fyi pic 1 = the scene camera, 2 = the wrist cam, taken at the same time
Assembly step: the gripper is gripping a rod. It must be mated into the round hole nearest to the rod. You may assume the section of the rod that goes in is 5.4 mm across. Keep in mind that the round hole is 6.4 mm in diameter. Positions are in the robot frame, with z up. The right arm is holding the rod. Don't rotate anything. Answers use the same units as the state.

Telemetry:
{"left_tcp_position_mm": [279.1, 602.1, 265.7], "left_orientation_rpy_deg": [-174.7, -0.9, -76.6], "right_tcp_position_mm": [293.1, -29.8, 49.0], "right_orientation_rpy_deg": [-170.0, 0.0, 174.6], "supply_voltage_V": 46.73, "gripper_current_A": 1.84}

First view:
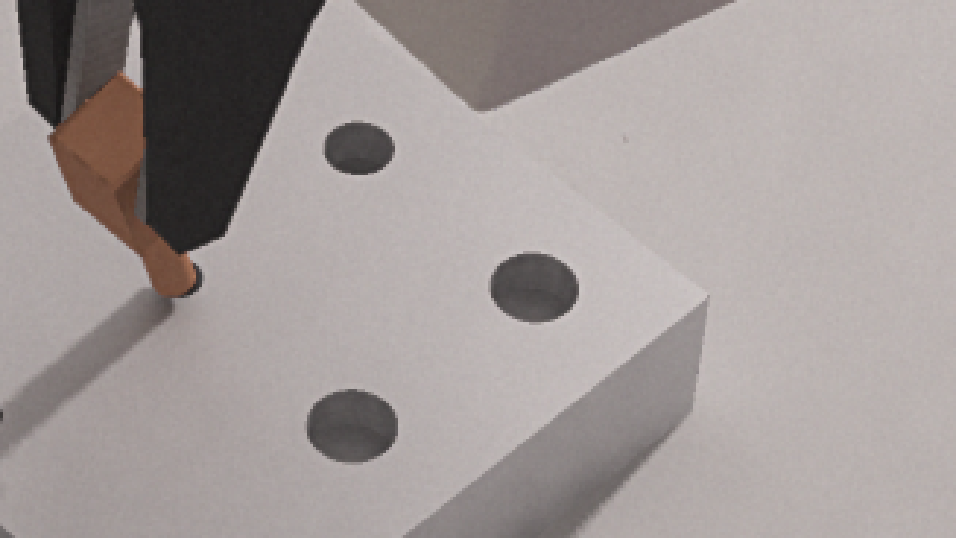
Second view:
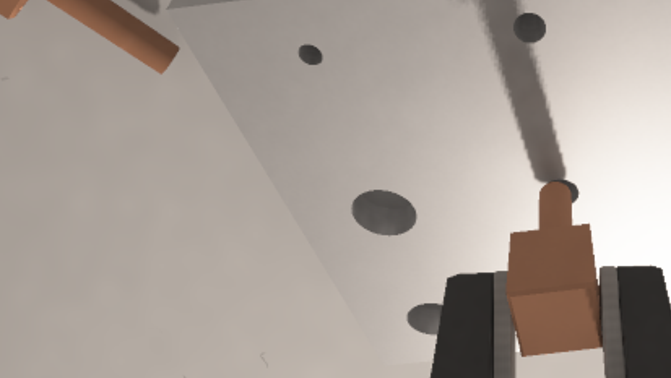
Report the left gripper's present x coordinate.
279.1

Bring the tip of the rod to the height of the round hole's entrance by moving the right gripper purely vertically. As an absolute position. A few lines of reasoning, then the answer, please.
Now at [293.1, -29.8, 49.0]
Move by [0.0, 0.0, -1.7]
x: 293.1 + 0.0 = 293.1
y: -29.8 + 0.0 = -29.8
z: 49.0 - 1.7 = 47.3
=> [293.1, -29.8, 47.3]
